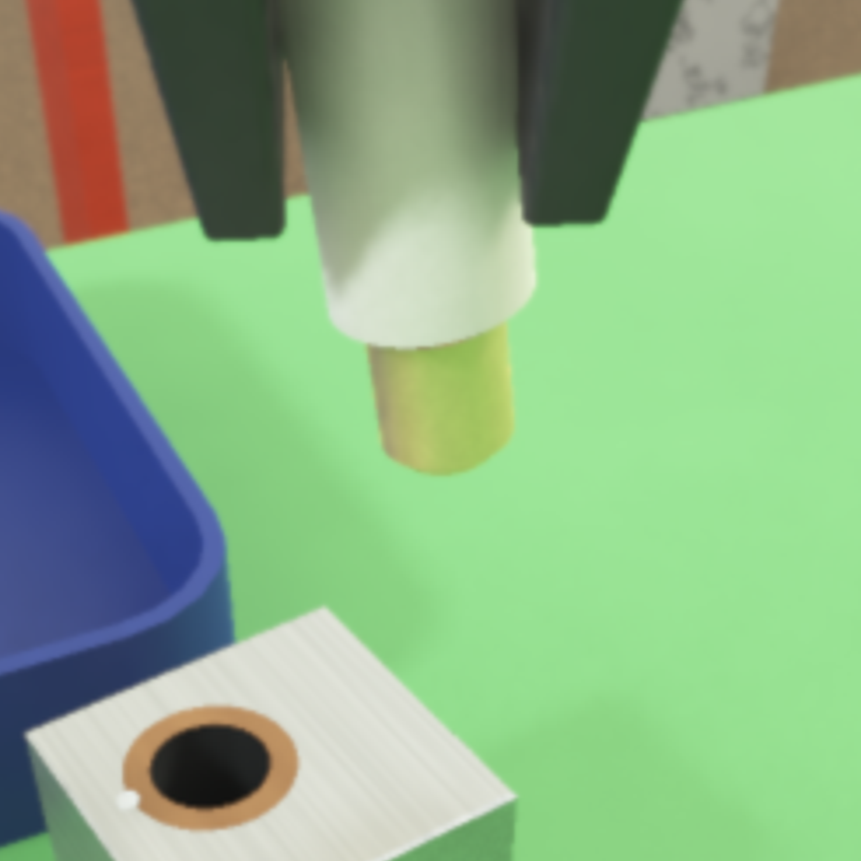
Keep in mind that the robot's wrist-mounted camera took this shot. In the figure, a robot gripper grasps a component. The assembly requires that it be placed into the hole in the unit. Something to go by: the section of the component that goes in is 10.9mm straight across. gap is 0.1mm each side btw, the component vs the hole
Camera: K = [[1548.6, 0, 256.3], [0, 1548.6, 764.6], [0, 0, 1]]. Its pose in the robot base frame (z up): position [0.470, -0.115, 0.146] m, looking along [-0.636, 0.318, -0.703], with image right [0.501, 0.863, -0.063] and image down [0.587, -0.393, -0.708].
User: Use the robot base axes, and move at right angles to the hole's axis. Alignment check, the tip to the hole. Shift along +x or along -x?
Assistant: -x

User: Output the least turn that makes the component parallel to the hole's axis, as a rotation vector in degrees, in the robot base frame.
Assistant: [-6, 4, 0]

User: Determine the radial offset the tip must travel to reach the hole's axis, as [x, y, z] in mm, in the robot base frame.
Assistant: [-3.5, -23.0, 0.0]

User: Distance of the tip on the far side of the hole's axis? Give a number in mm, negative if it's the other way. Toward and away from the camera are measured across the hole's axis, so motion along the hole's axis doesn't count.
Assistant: 8.6

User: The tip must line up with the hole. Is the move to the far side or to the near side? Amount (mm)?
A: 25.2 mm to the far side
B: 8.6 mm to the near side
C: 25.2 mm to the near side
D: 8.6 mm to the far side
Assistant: B

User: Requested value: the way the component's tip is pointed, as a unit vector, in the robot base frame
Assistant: [0.07, 0.10, -0.99]

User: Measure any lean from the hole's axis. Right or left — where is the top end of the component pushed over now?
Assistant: It is pushed over to the left.

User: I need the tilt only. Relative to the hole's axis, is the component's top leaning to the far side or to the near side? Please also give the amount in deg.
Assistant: 0.3° to the far side

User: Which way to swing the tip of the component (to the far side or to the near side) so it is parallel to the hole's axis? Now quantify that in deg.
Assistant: 0.3° to the far side

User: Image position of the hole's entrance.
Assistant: (210, 765)

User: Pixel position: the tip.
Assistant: (449, 448)

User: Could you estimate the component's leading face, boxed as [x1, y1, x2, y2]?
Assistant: [403, 422, 495, 475]

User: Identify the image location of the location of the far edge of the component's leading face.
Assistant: (445, 423)

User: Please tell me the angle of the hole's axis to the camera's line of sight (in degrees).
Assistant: 45.4

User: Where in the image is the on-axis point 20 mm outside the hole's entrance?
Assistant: (189, 592)

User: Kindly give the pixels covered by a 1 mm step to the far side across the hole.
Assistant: 7.8

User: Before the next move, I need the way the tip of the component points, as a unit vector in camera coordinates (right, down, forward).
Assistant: [0.19, 0.70, 0.69]

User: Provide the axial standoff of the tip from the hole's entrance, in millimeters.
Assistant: 26.8

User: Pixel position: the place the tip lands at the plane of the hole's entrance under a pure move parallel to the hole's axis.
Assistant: (442, 691)
